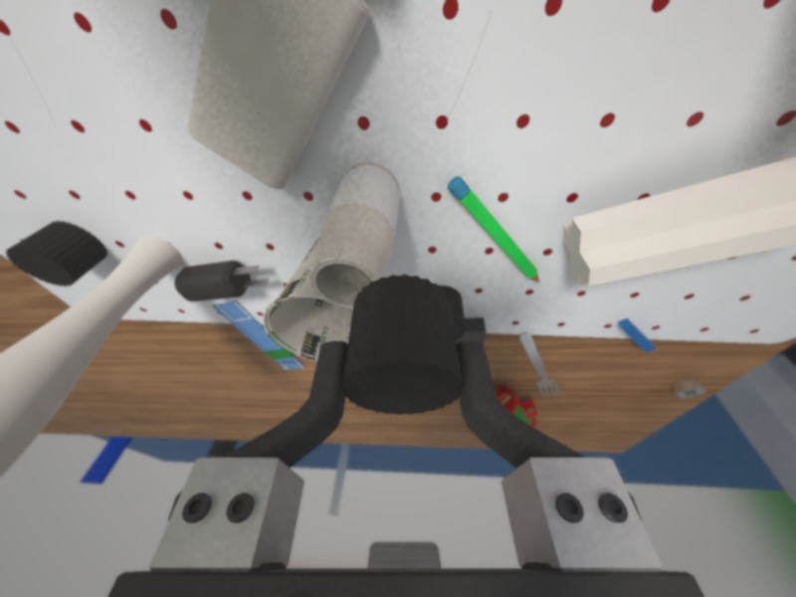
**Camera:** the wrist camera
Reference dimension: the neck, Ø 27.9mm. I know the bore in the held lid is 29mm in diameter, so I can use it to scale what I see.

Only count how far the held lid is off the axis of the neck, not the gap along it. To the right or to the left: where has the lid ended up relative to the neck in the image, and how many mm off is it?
To the right, 22.4 mm

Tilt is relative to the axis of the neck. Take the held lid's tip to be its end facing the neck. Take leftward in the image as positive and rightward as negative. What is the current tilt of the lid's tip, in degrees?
4°

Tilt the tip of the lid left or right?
Right

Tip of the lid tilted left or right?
Left

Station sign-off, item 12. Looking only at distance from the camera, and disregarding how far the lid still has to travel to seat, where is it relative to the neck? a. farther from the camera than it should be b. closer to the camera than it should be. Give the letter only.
b

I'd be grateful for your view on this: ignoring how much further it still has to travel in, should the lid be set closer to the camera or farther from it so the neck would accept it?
farther
